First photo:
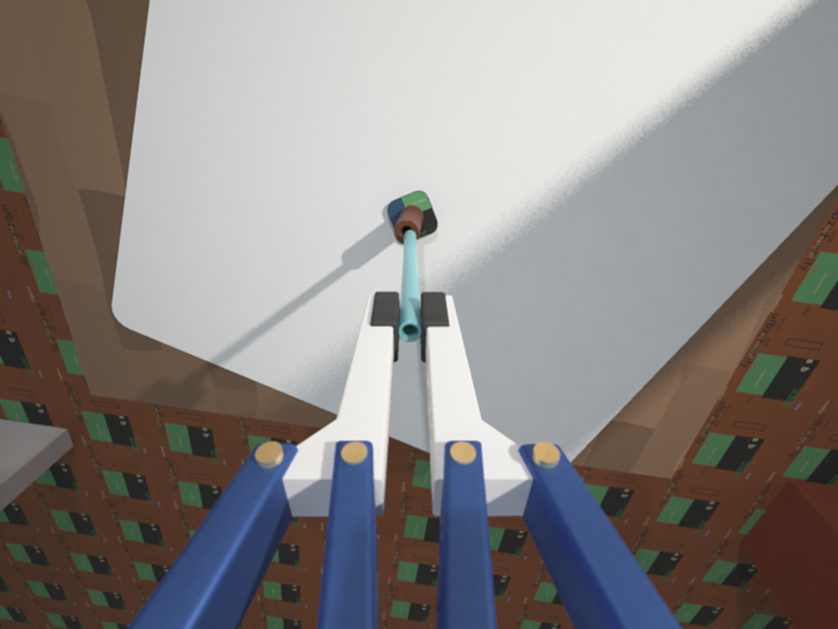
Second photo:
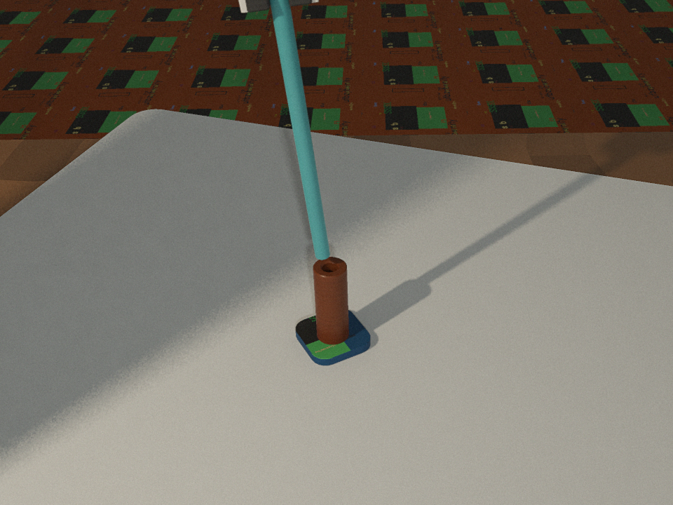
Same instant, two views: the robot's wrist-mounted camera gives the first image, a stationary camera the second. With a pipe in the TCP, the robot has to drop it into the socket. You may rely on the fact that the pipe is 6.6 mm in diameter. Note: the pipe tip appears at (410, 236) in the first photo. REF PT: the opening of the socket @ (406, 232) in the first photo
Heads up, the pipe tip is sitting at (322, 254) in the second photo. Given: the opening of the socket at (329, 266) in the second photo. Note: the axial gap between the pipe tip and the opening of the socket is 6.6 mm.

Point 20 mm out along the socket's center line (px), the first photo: (402, 242)
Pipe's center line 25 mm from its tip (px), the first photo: (410, 246)
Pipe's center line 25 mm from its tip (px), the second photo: (315, 209)
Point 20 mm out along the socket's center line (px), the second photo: (328, 228)
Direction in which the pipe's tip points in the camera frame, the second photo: [0.12, 0.75, 0.65]
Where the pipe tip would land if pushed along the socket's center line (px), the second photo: (323, 266)
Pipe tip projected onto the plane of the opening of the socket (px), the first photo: (411, 232)
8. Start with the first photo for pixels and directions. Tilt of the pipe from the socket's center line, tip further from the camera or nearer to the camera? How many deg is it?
Further, 6°
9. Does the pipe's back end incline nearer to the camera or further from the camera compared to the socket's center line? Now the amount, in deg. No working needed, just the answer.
Nearer, 6°
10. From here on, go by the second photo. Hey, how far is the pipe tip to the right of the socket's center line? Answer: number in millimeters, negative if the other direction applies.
-2.9
